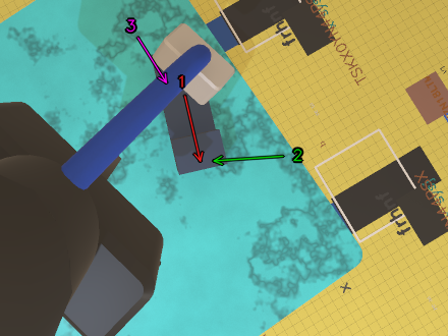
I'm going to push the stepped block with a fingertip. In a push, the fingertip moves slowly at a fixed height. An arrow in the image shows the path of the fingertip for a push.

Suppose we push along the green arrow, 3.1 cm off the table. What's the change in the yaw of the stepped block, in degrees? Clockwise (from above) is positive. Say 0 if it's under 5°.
14
